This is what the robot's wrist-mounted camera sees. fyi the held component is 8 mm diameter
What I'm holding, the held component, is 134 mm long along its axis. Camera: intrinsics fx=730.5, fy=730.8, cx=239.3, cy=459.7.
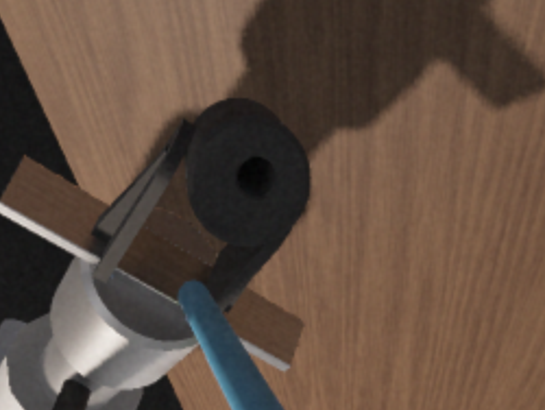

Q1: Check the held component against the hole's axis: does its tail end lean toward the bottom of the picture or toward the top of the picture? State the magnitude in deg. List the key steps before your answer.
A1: Leading end at [185, 282]
50 mm back along its center line: [220, 344]
If it were straight, that would be at [190, 358]
The difference has a component of 12.6 px toward the top of the picture
At about 4.32 px/mm, that's 12.6 / 4.32 = 2.9 mm
Its tail end leans asin(2.9 / 50) = 3° that way, so its leading end points toward the bottom of the picture
So: Up, 3°
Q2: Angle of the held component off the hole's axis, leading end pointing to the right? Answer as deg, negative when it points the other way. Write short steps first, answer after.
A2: Leading end at [185, 282]
50 mm back along its center line: [220, 344]
If it were straight, that would be at [190, 358]
The difference has a component of 30.2 px to the right
At about 4.67 px/mm, that's 30.2 / 4.67 = 6.5 mm
Its tail end leans asin(6.5 / 50) = 7° that way, so its leading end points to the left
So: -7
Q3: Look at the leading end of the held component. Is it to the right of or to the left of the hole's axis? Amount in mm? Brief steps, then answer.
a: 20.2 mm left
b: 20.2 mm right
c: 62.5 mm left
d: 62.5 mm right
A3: Leading end at [185, 282], hole at [256, 177]
Gap along the axis ≈ 9.6 mm
Pushed straight in, it lands at [185, 271]
Its miss has a component of 73.2 px to the left
Scale that way ≈ 3.63 px/mm
Offset = 73.2 / 3.63 = 20.2 mm
So: a
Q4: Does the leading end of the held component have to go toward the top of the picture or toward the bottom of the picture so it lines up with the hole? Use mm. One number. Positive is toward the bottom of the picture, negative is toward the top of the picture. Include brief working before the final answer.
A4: Leading end at [185, 282], hole at [256, 177]
Gap along the axis ≈ 9.6 mm
Pushed straight in, it lands at [185, 271]
Its miss has a component of 92.7 px toward the bottom of the picture
Scale that way ≈ 3.7 px/mm
Offset = 92.7 / 3.7 = 25.1 mm
So: -25.1
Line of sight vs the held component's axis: 17°
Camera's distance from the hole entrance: 20.9 cm
